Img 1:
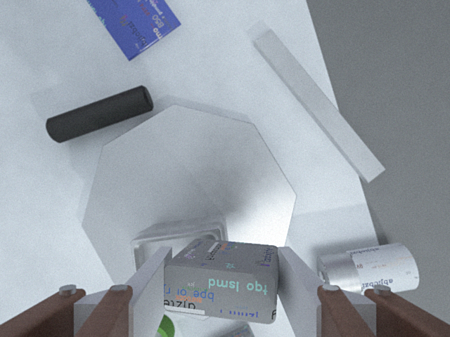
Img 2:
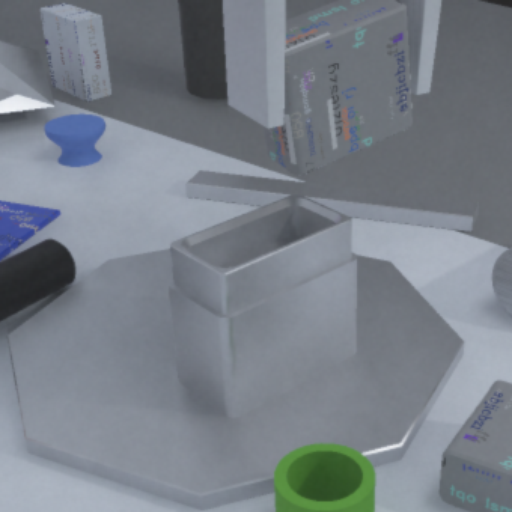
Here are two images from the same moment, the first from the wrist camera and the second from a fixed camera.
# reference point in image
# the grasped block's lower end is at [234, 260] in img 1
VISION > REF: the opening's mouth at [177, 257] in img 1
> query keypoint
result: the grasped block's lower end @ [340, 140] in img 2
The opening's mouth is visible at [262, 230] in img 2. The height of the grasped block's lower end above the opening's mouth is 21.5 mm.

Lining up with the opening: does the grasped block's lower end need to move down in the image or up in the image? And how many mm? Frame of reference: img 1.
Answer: Down, 4 mm
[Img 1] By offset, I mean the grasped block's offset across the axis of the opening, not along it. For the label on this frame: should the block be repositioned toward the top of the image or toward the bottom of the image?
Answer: Bottom
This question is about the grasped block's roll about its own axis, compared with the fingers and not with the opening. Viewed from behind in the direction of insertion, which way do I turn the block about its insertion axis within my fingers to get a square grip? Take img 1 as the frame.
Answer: Anticlockwise
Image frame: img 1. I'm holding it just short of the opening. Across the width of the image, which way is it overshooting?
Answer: To the right.
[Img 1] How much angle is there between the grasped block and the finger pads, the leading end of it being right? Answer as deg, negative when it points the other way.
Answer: 11
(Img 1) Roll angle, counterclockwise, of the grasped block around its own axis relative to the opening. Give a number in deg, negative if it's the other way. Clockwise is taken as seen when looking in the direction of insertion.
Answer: -10
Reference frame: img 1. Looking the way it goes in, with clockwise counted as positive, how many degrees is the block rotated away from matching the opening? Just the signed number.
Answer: +10
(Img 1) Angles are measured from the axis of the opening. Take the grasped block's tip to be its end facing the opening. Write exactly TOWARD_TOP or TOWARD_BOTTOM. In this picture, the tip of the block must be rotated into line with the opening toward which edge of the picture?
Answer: TOWARD_BOTTOM
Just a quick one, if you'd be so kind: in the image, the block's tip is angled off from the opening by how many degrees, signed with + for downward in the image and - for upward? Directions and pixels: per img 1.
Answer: -4°
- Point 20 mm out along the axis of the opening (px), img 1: [171, 266]
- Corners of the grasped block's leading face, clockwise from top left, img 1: [193, 239], [278, 246], [276, 282], [192, 273]
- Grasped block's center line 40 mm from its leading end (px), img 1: [218, 291]
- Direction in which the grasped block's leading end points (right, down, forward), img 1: [0.19, -0.03, 0.98]
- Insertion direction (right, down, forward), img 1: [0.03, 0.04, 1.00]
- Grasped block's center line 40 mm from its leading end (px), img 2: [328, 25]
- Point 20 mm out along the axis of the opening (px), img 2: [259, 173]
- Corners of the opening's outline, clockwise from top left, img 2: [182, 243], [295, 198], [339, 218], [224, 267]
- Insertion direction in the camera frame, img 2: [0.02, 0.84, 0.55]
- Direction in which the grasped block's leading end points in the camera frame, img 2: [0.12, 0.74, 0.66]
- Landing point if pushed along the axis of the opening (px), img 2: [340, 199]
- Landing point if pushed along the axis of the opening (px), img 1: [234, 251]
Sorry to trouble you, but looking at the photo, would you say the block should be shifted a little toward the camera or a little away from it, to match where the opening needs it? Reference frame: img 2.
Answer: toward
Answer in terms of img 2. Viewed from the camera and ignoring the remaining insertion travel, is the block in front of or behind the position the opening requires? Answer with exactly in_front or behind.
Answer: behind
